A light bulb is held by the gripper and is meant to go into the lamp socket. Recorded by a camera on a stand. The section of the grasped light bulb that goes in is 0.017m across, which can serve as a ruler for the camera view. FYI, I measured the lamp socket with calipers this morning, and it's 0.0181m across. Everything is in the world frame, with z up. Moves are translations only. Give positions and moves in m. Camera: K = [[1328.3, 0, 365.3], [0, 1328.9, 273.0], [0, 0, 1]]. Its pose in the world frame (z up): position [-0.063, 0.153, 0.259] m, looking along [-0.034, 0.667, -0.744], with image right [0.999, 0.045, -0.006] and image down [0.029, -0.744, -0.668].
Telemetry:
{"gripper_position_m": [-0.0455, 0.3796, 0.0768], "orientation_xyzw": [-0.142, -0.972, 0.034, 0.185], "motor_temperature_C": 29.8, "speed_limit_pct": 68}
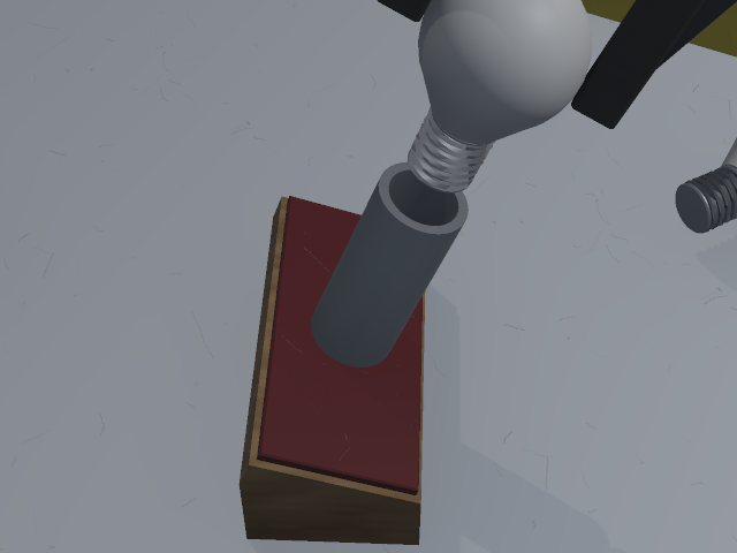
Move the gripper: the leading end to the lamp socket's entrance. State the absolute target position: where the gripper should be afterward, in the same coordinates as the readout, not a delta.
[-0.0489, 0.3795, 0.0672]
